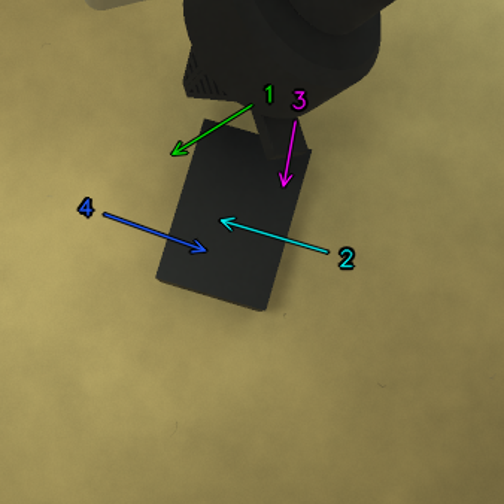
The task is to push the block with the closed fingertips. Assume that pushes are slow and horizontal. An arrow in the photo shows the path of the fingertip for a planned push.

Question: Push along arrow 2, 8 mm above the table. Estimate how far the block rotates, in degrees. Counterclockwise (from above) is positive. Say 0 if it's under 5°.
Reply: 0
